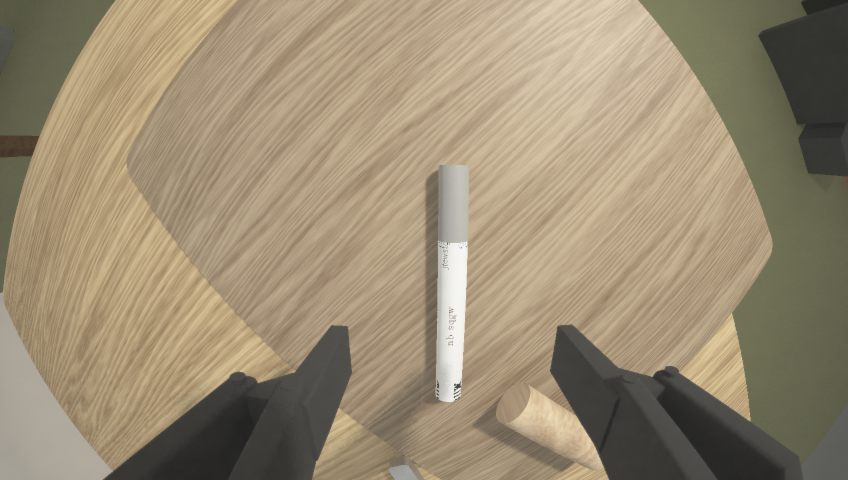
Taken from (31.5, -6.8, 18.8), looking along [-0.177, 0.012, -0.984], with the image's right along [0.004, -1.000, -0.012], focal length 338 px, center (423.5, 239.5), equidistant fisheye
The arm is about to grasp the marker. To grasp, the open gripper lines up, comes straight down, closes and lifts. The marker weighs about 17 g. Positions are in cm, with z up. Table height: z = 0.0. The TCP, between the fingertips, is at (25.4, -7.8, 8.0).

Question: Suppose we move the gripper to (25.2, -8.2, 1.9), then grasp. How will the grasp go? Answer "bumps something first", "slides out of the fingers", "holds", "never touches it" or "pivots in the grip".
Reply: never touches it
